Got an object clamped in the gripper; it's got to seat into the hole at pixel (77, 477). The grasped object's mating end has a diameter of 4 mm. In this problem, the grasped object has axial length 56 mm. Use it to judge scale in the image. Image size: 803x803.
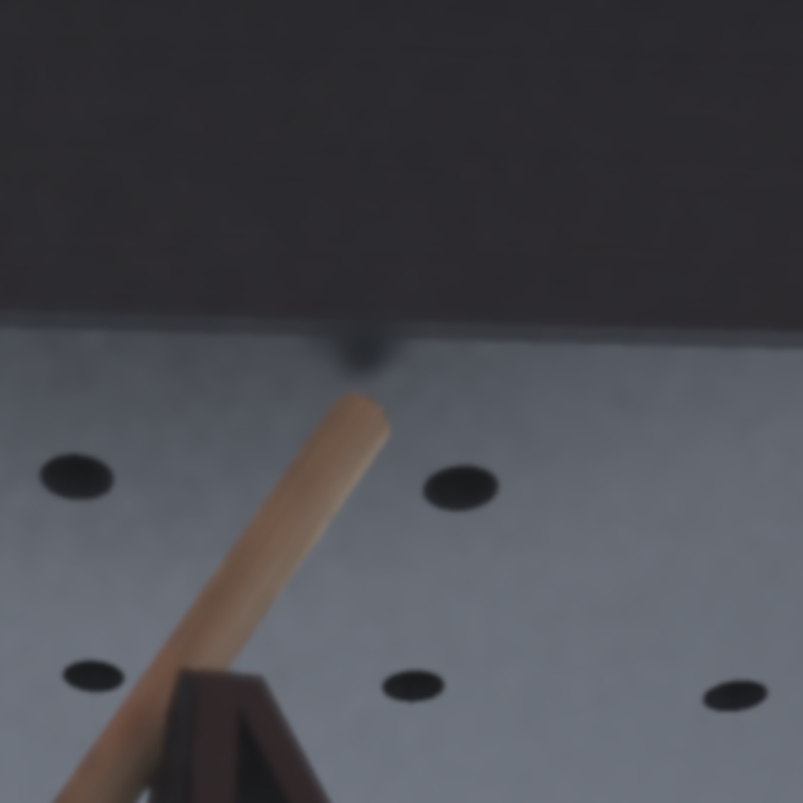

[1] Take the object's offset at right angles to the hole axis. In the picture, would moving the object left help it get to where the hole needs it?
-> Yes

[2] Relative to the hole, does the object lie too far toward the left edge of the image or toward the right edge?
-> It lies too far toward the right edge.

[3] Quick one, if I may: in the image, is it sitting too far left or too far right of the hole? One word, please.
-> right

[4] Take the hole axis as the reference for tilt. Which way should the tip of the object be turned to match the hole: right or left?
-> Left

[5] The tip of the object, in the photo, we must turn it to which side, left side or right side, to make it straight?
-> left

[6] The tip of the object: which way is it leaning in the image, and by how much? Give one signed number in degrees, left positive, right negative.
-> -29°

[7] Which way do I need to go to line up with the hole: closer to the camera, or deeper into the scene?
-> Deeper into the scene.

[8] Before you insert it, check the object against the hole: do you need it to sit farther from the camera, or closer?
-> Farther

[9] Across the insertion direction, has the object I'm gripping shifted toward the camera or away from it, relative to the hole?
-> It has shifted toward the camera.
